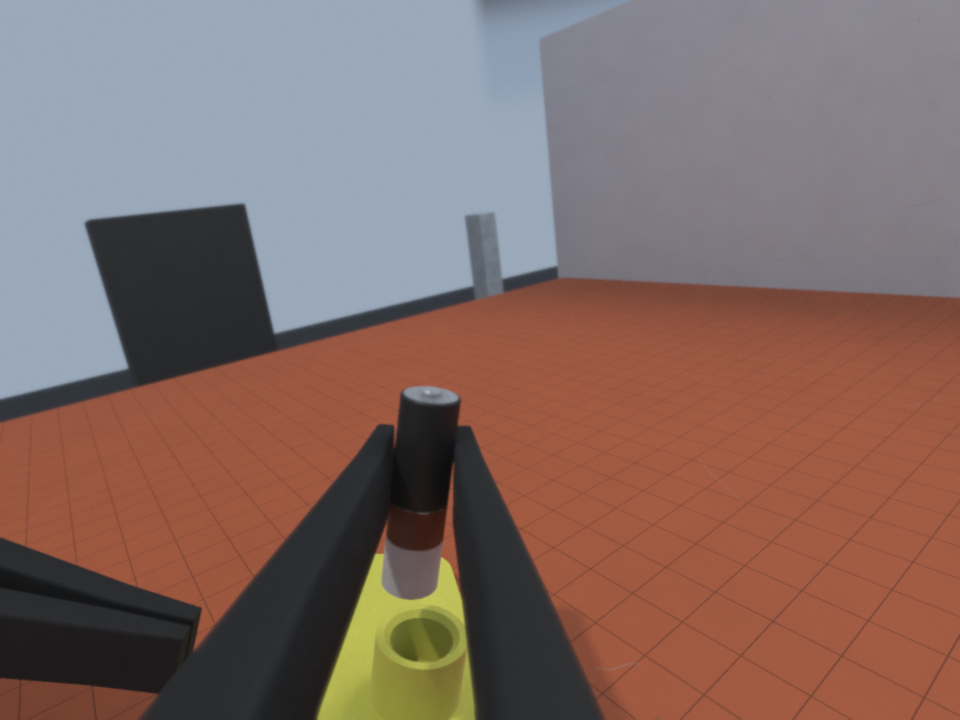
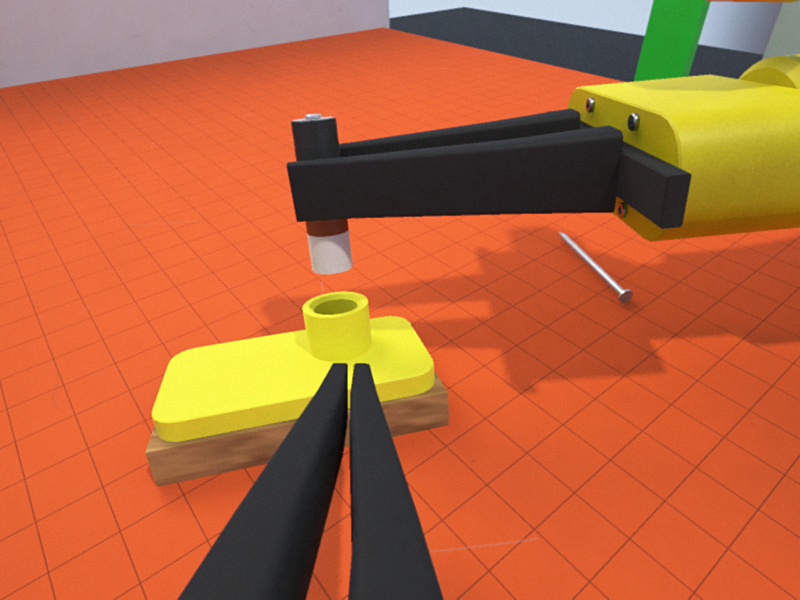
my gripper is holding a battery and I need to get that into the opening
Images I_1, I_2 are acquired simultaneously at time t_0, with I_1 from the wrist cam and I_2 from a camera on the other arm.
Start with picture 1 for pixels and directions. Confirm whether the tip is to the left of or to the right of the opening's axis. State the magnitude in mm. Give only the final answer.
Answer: 5 mm left
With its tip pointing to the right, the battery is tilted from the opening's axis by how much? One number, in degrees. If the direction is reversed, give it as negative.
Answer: 0
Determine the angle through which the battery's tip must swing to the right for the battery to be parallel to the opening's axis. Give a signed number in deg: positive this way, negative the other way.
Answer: 0
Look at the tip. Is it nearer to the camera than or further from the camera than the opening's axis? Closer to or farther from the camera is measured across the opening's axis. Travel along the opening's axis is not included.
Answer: Nearer
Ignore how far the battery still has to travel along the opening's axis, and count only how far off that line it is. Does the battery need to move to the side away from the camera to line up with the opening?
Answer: Yes
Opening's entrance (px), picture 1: (422, 634)
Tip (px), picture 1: (409, 582)
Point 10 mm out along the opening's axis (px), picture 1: (426, 600)
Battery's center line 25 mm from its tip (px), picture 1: (419, 492)
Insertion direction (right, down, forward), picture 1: [-0.13, 0.97, 0.22]
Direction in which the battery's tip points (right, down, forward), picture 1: [-0.13, 0.97, 0.22]
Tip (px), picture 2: (332, 268)
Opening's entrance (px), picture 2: (335, 303)
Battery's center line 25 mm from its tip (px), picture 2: (323, 197)
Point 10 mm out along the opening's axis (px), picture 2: (332, 278)
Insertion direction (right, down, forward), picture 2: [0.07, 0.92, 0.39]
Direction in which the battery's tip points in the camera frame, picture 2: [0.07, 0.92, 0.39]
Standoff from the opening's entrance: 16 mm
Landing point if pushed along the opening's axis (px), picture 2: (338, 308)
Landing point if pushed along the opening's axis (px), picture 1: (403, 636)
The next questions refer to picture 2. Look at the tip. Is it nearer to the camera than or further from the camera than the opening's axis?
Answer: Nearer
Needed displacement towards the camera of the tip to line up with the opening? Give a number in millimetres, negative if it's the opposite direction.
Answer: -5
